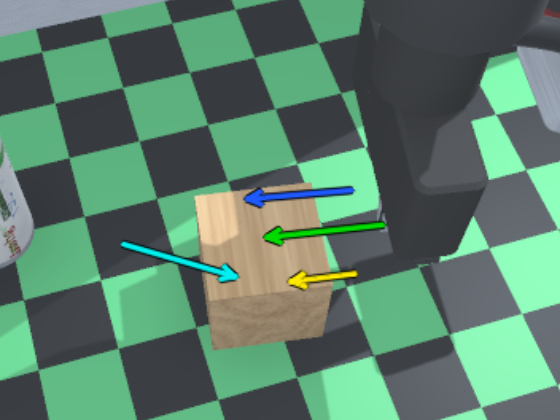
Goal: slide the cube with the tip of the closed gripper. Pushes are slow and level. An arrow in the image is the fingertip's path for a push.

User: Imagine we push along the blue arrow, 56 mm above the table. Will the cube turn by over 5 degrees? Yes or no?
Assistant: Yes

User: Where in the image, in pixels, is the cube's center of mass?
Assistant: [260, 268]

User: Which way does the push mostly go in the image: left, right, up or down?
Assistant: left

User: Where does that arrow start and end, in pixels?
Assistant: From [351, 190] to [247, 198]
